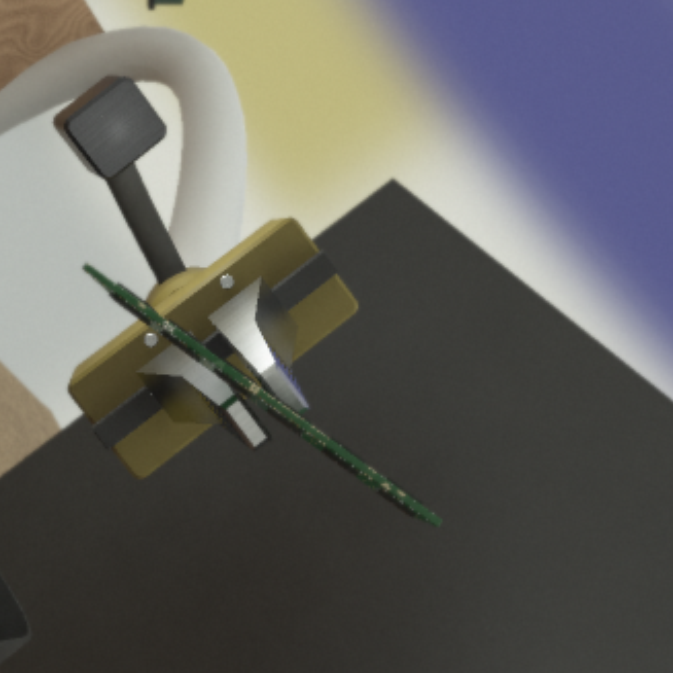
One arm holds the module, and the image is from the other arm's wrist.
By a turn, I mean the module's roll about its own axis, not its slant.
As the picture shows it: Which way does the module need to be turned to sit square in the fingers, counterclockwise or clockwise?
clockwise

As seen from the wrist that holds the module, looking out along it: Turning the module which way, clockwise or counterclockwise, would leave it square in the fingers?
counterclockwise

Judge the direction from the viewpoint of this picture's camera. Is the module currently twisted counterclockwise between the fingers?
yes

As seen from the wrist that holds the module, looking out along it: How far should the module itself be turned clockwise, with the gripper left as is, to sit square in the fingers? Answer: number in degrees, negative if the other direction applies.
-17
